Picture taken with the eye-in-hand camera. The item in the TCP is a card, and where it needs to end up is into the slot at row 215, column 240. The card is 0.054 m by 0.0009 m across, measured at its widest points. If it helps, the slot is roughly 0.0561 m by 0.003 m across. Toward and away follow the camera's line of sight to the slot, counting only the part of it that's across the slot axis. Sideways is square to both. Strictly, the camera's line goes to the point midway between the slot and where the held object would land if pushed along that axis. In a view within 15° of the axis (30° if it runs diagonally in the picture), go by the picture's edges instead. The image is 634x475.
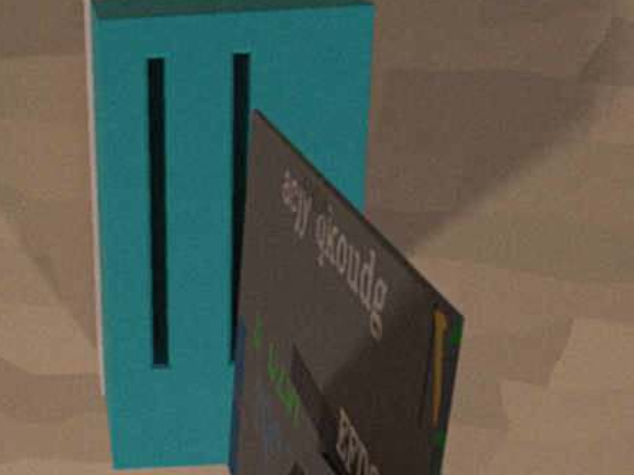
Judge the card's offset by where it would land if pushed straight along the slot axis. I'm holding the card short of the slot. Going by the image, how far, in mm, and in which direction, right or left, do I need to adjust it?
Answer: 6.0 mm, right
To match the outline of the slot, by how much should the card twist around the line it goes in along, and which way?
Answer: Anticlockwise, 3°.
